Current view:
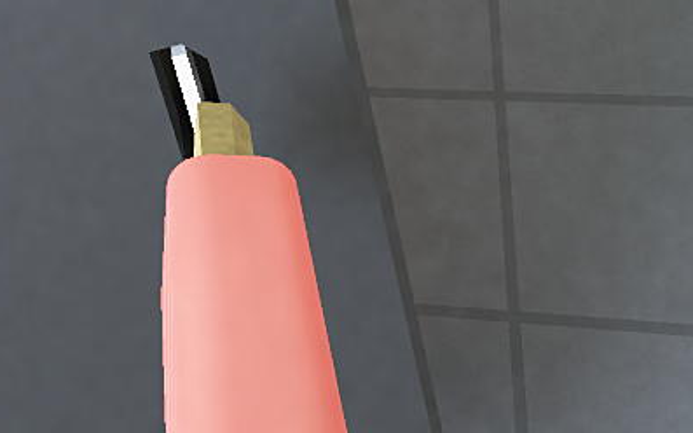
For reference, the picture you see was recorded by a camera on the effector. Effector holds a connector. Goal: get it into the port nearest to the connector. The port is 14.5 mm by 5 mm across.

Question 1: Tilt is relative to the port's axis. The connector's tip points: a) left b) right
b

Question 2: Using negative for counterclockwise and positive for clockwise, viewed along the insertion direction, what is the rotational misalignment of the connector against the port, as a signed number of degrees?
+17°

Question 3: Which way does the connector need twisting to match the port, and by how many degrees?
Counterclockwise, 17°

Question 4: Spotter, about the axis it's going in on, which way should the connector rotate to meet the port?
Counterclockwise

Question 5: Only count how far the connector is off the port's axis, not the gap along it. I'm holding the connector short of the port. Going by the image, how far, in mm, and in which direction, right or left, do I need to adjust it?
1.2 mm, left

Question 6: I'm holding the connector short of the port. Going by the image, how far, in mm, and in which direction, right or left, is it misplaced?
1.2 mm, right
